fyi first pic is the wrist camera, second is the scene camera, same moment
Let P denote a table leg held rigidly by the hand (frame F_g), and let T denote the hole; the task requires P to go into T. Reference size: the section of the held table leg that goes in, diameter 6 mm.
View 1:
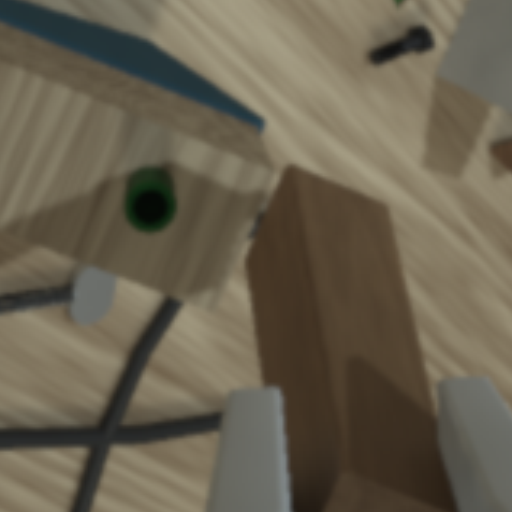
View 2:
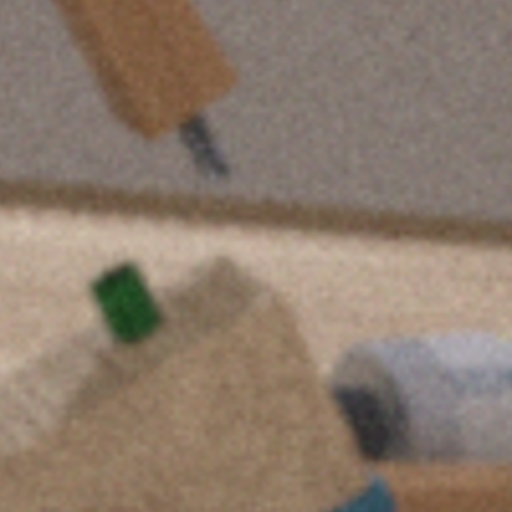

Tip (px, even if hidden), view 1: [311, 205]
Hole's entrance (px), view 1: [150, 207]
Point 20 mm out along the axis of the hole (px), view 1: [150, 240]
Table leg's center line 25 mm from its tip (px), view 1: [319, 248]
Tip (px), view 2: [220, 175]
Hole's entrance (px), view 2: [113, 277]
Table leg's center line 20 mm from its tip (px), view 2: [171, 91]
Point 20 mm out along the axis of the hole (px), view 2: [67, 185]
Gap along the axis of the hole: 1.8 mm
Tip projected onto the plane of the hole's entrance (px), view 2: [223, 183]
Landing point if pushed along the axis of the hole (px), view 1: [309, 203]
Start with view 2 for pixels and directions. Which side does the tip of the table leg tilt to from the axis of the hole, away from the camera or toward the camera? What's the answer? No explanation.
Away
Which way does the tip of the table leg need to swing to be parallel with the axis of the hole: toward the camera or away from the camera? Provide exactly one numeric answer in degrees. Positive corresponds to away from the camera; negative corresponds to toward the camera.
-3
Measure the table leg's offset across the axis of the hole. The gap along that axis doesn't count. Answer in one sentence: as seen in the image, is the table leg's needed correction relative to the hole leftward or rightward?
Its needed correction is leftward.
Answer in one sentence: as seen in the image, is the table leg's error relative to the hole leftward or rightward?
Its error is rightward.
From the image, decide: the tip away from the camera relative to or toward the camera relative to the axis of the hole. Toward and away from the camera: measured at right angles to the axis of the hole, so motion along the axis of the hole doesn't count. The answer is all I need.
Away
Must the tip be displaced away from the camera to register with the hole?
No
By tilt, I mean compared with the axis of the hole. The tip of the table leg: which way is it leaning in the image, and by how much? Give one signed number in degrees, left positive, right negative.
-4°
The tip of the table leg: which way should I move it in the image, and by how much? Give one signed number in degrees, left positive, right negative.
4°
